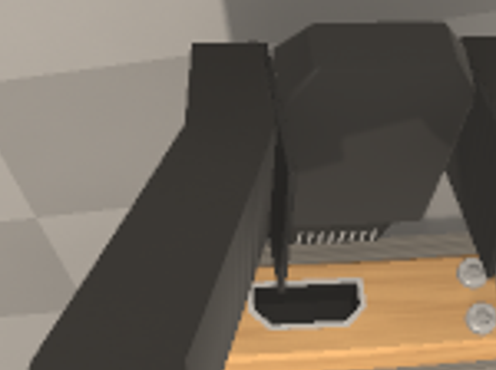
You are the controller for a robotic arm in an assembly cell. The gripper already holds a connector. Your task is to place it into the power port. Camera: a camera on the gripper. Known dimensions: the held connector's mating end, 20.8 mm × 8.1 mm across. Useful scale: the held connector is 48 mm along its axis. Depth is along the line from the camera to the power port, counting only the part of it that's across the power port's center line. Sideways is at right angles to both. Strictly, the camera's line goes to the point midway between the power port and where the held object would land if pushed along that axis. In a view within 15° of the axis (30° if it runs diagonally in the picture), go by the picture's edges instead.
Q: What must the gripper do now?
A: It's lined up and straight, so push it straight in.
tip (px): [331, 222]
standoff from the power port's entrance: 33 mm
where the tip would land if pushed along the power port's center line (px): [306, 303]
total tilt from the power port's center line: 0.2 deg
